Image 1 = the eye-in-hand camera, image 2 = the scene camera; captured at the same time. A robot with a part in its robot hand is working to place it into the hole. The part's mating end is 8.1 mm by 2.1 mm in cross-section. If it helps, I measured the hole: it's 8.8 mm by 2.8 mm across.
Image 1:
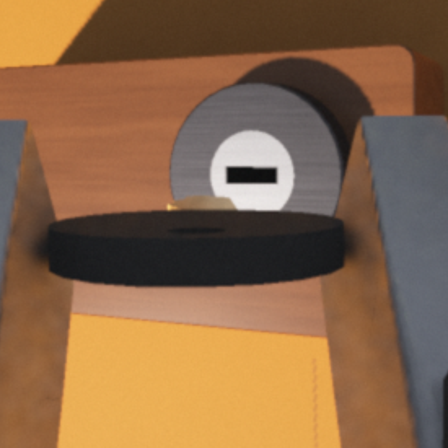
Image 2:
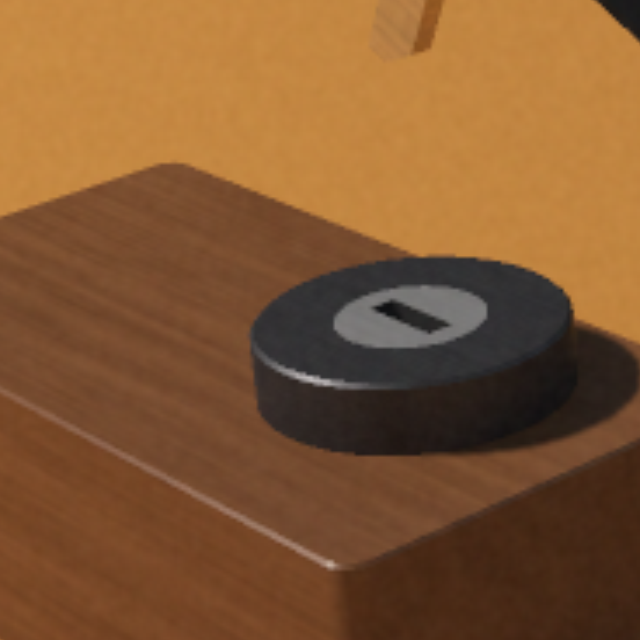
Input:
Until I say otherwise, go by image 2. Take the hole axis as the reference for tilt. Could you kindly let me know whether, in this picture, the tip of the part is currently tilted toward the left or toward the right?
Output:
The tip is tilted toward the left.
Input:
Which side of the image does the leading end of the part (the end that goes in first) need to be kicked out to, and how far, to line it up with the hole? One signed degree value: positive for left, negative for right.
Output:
-15°
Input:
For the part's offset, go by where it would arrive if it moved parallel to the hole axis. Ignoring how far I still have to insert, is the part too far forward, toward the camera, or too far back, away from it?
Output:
It's too far forward.
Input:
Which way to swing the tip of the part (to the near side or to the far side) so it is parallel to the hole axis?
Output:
near side
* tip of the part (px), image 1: (196, 204)
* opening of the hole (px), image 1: (251, 175)
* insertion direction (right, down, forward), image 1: [0.41, -0.06, 0.91]
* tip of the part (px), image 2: (386, 51)
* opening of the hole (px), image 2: (410, 316)
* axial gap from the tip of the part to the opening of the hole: 27 mm
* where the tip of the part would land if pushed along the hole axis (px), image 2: (412, 333)
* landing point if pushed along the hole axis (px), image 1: (269, 189)
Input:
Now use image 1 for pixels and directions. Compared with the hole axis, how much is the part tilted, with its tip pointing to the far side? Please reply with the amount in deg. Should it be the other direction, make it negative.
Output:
25
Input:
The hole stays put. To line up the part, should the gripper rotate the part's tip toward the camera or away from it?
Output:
Rotate the tip 25° toward the camera.
